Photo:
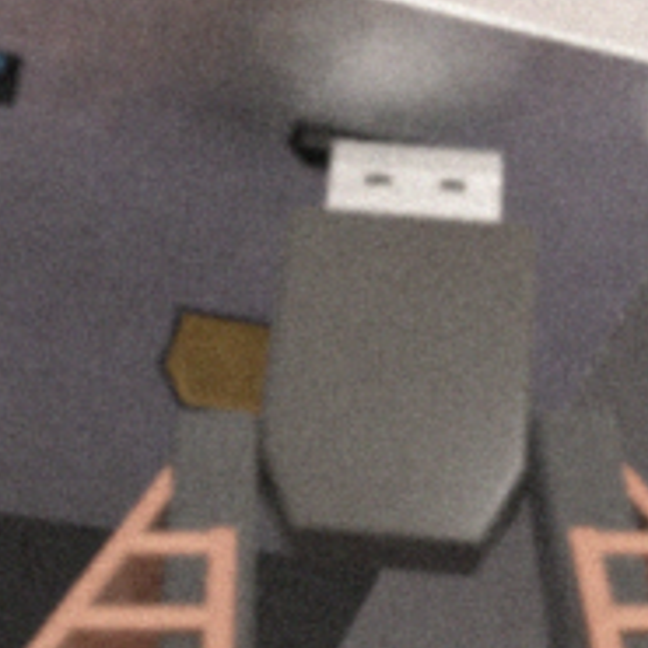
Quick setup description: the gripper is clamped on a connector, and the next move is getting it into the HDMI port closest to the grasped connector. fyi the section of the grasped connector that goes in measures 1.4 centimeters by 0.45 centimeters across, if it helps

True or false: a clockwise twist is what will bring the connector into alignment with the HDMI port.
True

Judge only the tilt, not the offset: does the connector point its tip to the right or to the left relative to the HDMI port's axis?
Right

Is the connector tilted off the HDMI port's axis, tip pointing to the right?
Yes
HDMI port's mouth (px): (364, 156)
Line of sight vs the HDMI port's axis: 38 deg
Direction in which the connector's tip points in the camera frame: [0.10, -0.83, 0.54]

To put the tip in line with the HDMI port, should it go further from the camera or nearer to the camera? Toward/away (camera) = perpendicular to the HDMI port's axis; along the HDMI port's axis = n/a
Further

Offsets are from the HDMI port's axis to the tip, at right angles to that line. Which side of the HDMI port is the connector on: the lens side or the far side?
the lens side
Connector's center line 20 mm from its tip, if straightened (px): (447, 323)
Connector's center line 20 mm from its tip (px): (400, 349)

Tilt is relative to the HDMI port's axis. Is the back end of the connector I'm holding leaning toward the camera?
No.
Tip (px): (416, 164)
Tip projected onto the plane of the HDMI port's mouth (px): (411, 137)
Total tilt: 13 deg
